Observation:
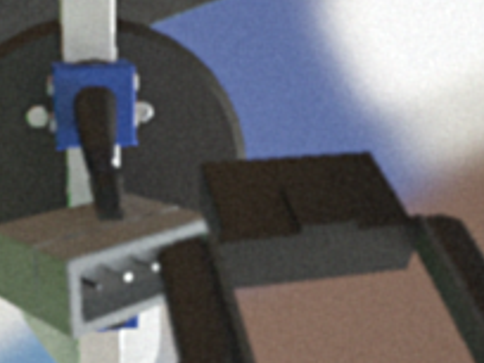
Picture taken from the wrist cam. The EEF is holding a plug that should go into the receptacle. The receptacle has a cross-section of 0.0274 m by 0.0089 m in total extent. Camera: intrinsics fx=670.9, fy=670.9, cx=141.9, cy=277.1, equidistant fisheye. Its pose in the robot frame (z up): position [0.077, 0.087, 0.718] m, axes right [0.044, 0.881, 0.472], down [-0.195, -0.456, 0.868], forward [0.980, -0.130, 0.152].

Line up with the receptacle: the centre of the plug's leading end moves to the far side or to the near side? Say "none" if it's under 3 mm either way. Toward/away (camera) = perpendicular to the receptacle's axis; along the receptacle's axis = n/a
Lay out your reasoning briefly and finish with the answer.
Leading end at [286, 176], receptacle at [148, 274]
Gap along the axis ≈ 15.5 mm
Pushed straight in, it lands at [211, 161]
Its miss has a component of 28.8 px to the far side
Scale that way ≈ 4.19 px/mm
Offset = 28.8 / 4.19 = 6.9 mm
So: near side
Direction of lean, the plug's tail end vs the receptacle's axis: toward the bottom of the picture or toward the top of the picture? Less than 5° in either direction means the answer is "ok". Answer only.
down
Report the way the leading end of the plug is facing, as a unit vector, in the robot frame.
[0.80, 0.12, -0.59]
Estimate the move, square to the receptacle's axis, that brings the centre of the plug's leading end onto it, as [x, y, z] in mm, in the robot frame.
[-6.8, -17.3, 11.0]
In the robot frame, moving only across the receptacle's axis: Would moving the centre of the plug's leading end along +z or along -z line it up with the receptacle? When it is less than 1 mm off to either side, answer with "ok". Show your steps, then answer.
Move toward the bottom of the picture ≈ 20.5 mm, along [-0.10, -0.69, 0.72]
Move to the far side ≈ -6.9 mm, along [0.70, 0.46, 0.54]
z: 20.5 × 0.72 + -6.9 × 0.54 = 11.0 mm
So: +z
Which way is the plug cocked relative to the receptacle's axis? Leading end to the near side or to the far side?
far side
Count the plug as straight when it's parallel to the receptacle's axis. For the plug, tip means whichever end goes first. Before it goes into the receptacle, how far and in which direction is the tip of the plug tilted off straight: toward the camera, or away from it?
22° away from the camera
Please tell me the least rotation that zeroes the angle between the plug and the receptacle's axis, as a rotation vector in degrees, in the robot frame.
[-24, -4, -33]
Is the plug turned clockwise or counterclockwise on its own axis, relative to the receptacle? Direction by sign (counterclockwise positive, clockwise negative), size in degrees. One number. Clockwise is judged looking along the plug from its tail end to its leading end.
11
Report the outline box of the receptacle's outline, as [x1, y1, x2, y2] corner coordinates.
[78, 229, 207, 325]
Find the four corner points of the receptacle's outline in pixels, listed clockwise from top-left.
[78, 270], [207, 229], [207, 278], [81, 325]
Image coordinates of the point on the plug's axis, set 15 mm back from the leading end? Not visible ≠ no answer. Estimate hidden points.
[317, 245]
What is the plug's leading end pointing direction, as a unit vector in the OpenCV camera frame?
[-0.14, -0.72, 0.68]
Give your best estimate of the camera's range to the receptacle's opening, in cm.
10.7 cm
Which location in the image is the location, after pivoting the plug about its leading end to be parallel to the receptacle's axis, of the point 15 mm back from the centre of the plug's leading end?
[372, 196]
